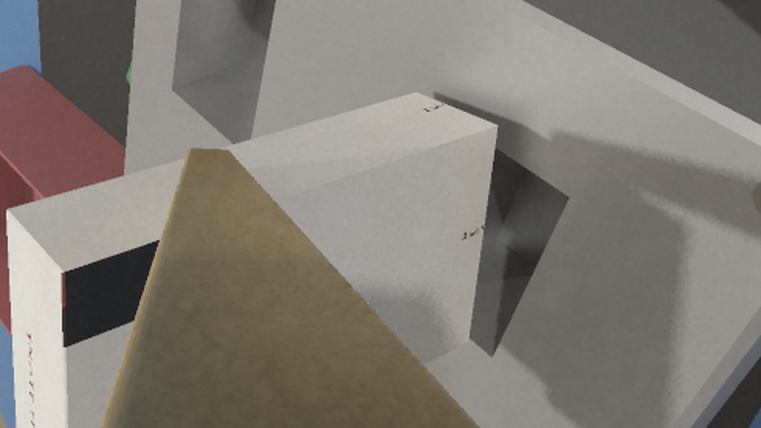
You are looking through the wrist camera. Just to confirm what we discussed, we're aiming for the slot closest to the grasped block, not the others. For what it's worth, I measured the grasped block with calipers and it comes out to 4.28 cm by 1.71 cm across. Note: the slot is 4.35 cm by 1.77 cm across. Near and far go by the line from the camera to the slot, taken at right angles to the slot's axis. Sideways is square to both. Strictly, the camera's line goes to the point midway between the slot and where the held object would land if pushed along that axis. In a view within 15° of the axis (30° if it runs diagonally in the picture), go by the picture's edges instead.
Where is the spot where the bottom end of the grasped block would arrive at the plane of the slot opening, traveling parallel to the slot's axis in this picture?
[464, 202]
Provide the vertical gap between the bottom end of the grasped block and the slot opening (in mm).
6.2 mm
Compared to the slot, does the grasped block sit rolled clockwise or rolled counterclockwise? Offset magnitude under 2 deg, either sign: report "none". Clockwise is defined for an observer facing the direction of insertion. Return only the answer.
counterclockwise
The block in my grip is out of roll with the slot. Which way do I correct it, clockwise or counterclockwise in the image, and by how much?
Clockwise, by 16°.
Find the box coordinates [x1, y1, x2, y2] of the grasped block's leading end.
[396, 91, 499, 341]
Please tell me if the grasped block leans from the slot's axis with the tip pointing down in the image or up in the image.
down
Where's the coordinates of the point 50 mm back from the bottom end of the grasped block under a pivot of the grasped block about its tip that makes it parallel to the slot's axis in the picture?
[238, 347]
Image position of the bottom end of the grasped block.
[443, 215]
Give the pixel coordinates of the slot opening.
[485, 251]
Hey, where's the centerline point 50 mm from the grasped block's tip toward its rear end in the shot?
[225, 303]
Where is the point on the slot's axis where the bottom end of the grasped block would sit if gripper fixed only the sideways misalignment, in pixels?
[464, 265]
